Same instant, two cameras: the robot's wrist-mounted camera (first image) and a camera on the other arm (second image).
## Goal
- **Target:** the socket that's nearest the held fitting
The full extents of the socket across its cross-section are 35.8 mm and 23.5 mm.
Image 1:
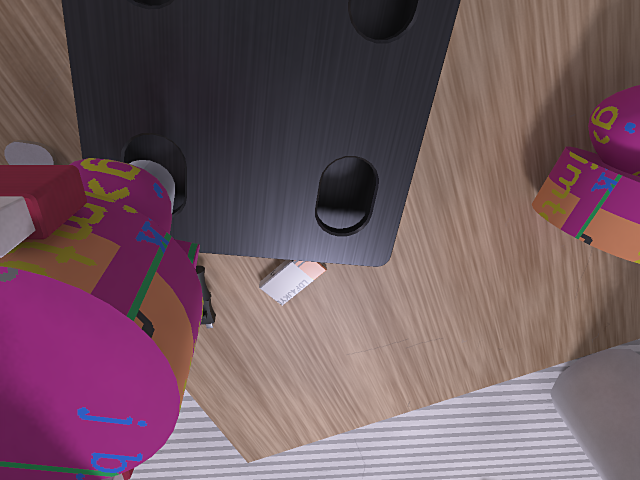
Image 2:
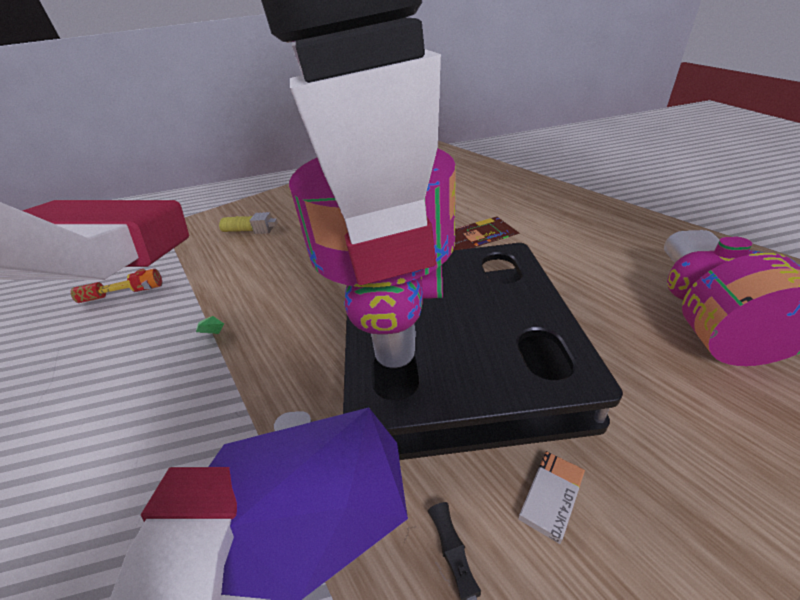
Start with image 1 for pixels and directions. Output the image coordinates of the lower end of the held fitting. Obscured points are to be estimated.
(147, 199)
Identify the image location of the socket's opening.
(154, 178)
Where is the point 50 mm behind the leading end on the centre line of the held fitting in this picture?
(96, 277)
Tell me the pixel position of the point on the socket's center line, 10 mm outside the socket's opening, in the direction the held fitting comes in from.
(148, 188)
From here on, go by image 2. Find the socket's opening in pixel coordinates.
(395, 370)
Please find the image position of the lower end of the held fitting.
(396, 344)
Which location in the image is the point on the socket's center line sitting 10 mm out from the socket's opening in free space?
(393, 357)
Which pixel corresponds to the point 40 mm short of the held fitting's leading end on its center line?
(387, 279)
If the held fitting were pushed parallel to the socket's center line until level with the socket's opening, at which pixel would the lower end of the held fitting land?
(399, 370)
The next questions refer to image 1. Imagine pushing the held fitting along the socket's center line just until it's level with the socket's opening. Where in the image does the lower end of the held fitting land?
(160, 179)
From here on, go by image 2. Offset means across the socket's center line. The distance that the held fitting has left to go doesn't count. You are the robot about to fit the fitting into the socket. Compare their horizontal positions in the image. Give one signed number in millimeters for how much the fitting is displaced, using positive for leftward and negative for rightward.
-2.2 mm
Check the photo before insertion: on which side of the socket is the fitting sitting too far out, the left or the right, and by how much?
The right, 2.2 mm
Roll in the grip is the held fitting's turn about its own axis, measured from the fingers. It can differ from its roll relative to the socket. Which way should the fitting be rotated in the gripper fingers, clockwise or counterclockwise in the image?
Counterclockwise
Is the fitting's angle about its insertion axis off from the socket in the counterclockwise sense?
No.
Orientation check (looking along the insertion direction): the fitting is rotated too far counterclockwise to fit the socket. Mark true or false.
False
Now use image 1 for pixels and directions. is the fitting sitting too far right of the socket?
yes
